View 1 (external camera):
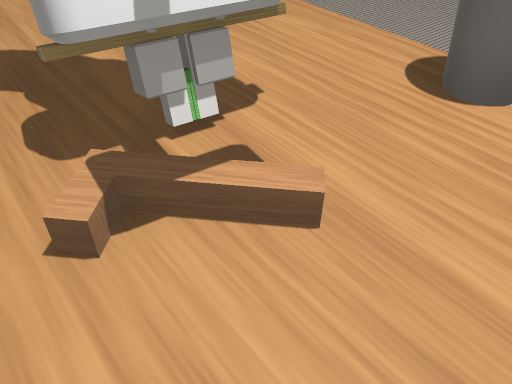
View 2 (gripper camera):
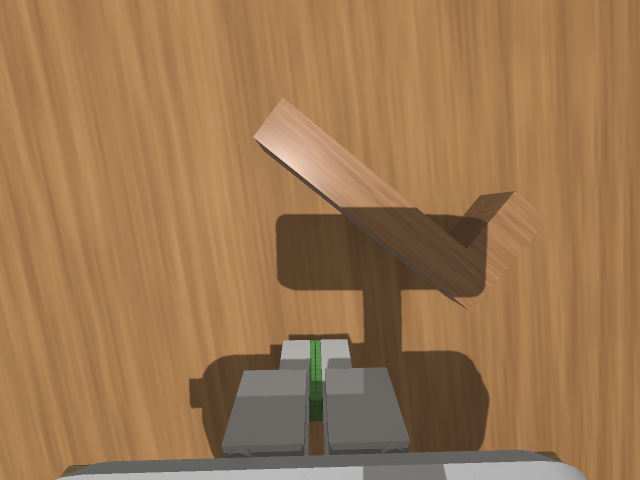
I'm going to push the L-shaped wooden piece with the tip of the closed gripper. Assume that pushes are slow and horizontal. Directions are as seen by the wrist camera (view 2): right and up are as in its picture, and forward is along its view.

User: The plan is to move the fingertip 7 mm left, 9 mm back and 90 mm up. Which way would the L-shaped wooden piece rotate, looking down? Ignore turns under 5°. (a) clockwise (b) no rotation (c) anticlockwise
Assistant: a

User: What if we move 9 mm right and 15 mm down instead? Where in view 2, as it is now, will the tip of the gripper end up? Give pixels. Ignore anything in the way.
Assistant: (335, 385)

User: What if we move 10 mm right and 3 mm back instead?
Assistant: (340, 353)

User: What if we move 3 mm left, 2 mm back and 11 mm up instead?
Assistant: (307, 326)
